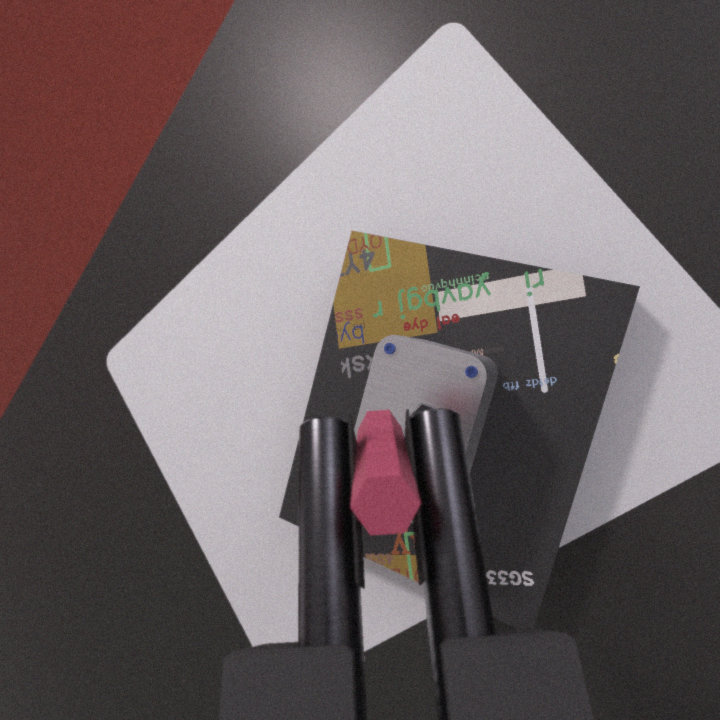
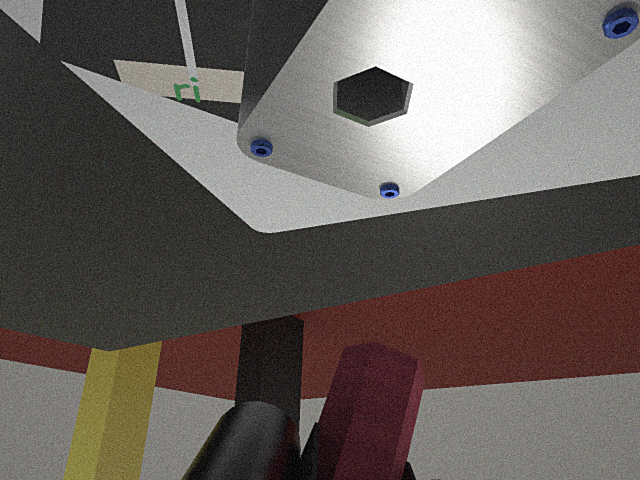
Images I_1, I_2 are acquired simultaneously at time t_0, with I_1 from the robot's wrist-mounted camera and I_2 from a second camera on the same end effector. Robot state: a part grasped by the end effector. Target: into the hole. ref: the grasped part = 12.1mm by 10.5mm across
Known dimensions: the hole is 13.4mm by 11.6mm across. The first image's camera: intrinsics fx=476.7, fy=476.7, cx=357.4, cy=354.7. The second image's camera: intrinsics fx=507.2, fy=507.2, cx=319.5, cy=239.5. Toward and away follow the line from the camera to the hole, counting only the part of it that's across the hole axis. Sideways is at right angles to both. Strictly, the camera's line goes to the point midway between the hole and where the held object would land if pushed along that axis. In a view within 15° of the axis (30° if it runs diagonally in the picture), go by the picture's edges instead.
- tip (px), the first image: (379, 429)
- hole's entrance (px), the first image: (425, 423)
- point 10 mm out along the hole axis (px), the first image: (418, 426)
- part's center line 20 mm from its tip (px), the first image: (381, 452)
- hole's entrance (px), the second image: (371, 98)
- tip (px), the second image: (384, 364)
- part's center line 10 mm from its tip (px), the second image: (364, 434)
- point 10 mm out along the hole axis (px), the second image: (372, 148)
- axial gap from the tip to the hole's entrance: 43.2 mm
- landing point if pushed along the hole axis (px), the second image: (378, 114)
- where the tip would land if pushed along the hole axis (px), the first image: (419, 412)

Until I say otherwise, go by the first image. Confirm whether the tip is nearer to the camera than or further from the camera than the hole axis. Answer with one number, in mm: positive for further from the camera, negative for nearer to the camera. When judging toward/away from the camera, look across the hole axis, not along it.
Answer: 0.6

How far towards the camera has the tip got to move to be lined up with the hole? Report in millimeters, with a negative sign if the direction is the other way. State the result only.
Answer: 0.6

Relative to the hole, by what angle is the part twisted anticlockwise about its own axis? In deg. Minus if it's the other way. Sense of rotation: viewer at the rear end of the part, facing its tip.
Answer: 19

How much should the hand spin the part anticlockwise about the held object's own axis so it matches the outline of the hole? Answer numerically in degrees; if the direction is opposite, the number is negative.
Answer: -19

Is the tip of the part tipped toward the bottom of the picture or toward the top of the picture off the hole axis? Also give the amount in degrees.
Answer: 16° up

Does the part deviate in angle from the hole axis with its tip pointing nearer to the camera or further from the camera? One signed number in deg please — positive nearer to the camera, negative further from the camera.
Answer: -15

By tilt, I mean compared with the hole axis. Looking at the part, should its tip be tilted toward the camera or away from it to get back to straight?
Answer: toward

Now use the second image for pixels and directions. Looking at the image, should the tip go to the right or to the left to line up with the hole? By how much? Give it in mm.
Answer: 1.0 mm left

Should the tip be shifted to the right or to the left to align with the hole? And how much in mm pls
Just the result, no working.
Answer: 1.0 mm left
